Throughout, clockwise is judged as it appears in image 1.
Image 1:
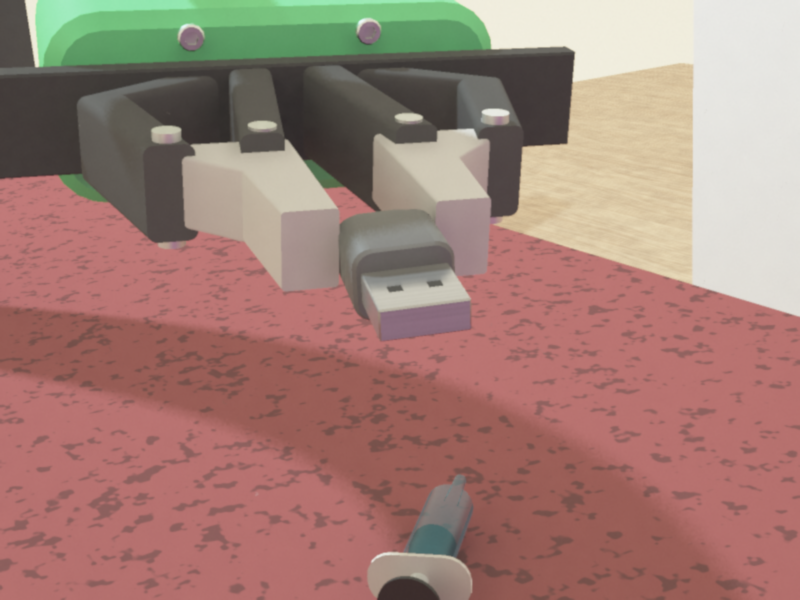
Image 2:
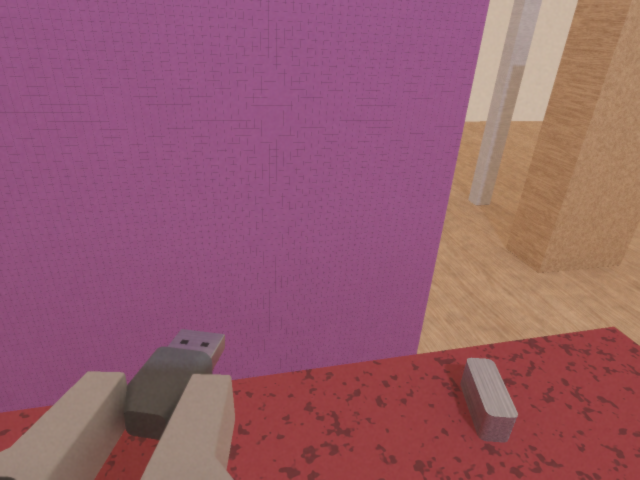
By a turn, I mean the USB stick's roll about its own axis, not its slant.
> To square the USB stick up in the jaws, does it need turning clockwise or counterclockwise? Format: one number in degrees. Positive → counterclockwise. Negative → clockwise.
-4.2
